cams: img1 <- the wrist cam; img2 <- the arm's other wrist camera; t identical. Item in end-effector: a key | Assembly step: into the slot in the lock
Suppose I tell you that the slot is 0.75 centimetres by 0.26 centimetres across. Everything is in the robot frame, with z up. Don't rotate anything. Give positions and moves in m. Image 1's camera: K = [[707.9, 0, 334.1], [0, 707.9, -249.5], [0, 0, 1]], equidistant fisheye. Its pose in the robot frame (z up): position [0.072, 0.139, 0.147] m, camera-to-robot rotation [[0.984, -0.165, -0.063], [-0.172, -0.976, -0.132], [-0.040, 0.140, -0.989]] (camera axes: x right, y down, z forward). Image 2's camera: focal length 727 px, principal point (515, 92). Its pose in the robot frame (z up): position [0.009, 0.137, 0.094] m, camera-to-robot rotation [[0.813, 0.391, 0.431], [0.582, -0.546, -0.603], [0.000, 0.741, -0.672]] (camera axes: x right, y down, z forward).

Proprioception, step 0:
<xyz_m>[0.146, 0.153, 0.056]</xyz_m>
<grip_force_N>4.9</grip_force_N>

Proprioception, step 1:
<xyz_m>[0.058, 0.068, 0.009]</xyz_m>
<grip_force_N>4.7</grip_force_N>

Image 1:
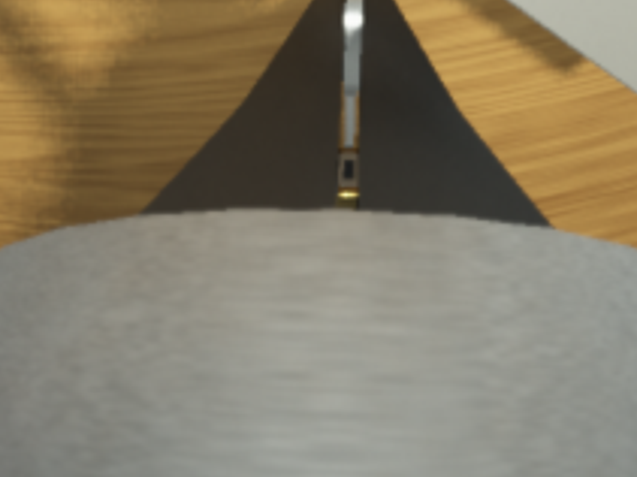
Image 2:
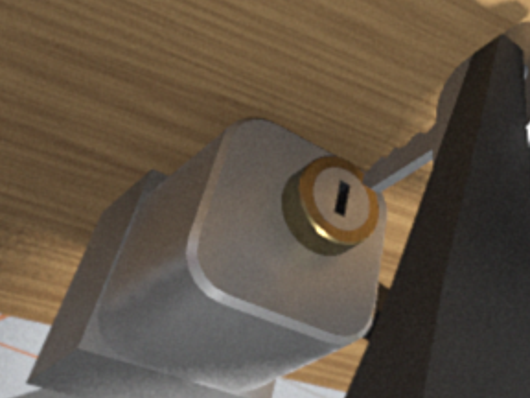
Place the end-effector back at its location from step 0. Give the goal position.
[0.146, 0.153, 0.056]

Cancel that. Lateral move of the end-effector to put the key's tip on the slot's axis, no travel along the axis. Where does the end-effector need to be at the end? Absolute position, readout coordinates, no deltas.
[0.058, 0.068, 0.009]

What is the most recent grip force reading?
4.7 N

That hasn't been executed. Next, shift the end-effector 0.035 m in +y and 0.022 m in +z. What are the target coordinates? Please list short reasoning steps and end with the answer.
Now at [0.058, 0.068, 0.009]
Move by [0.000, 0.035, 0.022]
x: 0.058 + 0.000 = 0.058
y: 0.068 + 0.035 = 0.103
z: 0.009 + 0.022 = 0.031
=> [0.058, 0.103, 0.031]
